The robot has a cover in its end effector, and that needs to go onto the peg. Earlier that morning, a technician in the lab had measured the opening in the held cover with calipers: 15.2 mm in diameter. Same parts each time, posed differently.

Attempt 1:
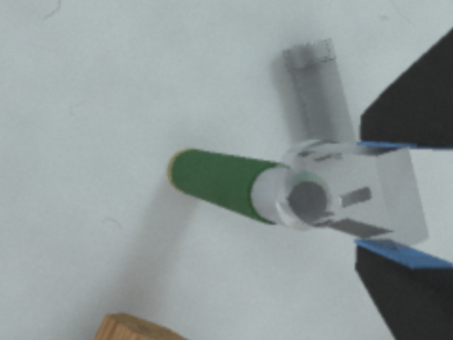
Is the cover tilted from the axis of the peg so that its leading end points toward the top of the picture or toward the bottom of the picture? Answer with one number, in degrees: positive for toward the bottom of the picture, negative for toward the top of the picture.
0
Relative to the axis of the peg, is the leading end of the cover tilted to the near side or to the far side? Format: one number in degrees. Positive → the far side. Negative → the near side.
2
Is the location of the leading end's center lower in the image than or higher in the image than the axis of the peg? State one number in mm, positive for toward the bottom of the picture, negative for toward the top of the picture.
-5.0
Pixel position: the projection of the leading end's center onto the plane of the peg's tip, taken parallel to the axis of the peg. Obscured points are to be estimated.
[309, 181]

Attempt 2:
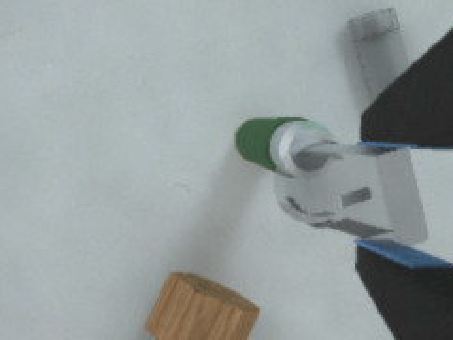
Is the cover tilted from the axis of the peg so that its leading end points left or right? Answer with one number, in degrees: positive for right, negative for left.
-11
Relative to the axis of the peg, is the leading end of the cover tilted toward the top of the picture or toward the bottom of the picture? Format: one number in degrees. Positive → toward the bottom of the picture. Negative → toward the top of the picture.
0
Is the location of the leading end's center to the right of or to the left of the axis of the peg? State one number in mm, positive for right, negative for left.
-0.2
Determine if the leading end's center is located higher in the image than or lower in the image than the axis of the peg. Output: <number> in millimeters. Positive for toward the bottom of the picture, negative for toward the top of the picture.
7.3
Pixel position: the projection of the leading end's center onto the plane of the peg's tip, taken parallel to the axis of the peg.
[309, 180]

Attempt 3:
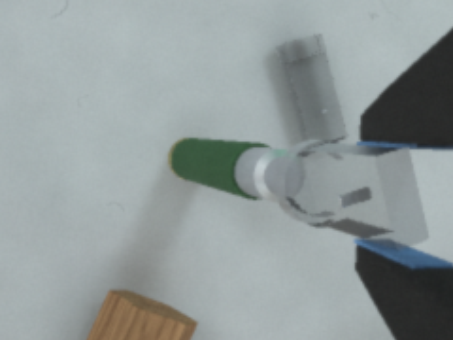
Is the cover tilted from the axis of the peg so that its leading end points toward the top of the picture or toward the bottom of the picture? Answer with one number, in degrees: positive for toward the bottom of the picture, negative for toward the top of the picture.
0
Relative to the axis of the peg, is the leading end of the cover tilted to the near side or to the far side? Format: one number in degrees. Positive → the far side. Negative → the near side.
0
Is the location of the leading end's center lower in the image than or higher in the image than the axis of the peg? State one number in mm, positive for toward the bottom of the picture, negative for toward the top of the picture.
0.0
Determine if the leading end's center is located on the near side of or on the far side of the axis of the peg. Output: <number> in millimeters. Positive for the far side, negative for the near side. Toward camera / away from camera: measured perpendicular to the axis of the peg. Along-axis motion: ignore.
0.0
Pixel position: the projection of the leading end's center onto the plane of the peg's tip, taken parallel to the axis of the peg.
[282, 176]

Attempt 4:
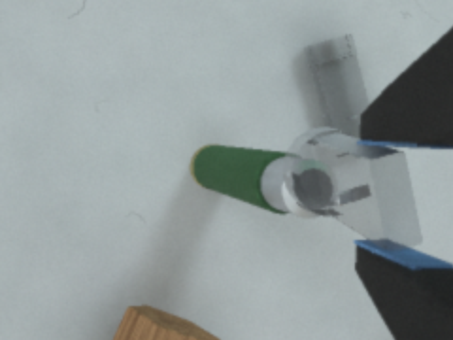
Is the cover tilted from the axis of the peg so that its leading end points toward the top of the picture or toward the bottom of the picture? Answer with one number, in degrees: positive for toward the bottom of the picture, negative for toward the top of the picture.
-5
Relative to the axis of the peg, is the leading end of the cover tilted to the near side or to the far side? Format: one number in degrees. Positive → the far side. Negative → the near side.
2
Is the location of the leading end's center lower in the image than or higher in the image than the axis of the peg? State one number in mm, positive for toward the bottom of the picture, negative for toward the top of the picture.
-5.3
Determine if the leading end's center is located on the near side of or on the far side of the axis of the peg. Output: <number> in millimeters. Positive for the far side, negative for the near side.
0.3
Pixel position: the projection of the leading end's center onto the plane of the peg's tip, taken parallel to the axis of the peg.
[318, 168]

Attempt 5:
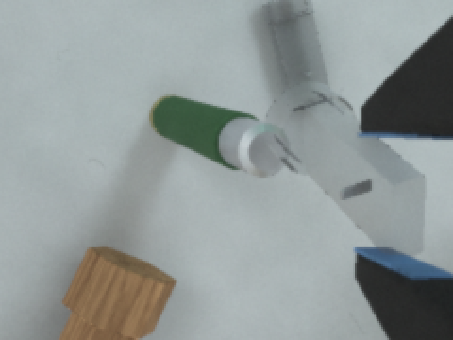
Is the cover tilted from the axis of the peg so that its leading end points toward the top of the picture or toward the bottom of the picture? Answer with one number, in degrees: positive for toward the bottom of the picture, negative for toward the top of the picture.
-17
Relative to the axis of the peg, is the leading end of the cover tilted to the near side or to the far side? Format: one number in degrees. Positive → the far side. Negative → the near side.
-11
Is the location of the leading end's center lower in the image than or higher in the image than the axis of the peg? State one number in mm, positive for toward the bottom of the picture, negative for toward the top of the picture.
-9.6
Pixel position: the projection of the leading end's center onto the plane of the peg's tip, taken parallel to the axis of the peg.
[268, 113]

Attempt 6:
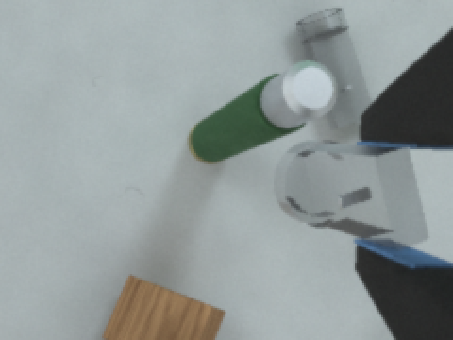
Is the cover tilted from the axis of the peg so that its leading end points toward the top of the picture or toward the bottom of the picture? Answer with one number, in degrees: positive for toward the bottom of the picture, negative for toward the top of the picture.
-8
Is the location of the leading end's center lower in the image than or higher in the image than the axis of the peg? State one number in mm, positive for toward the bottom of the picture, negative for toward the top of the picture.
21.1
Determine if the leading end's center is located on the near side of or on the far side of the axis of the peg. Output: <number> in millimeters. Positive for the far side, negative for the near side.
-8.9
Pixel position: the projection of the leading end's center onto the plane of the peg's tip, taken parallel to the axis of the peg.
[310, 182]

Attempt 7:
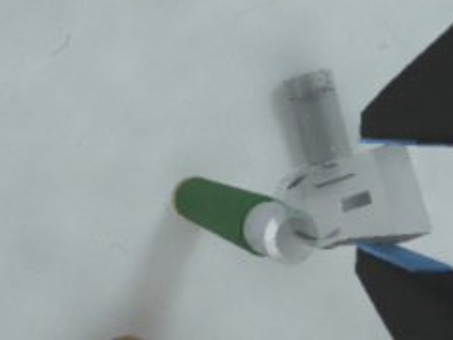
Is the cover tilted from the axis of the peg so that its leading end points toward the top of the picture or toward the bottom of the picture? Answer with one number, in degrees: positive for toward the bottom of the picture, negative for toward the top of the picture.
9
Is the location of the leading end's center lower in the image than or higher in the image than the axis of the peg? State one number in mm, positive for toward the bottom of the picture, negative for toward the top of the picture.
-8.3
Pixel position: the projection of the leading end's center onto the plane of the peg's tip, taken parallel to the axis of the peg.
[294, 202]

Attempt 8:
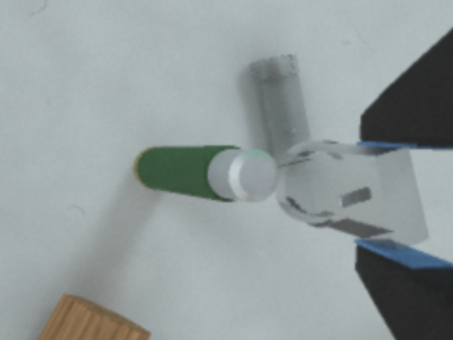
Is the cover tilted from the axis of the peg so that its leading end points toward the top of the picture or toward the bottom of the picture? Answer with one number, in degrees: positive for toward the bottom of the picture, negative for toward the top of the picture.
-2
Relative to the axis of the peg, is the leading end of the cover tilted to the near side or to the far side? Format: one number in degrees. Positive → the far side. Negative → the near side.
4
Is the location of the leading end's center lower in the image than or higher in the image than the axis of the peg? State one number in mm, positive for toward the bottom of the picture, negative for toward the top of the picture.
0.3
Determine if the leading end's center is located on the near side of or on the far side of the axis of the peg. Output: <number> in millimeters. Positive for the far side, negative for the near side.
3.8
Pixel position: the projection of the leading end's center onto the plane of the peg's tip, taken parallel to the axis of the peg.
[270, 178]
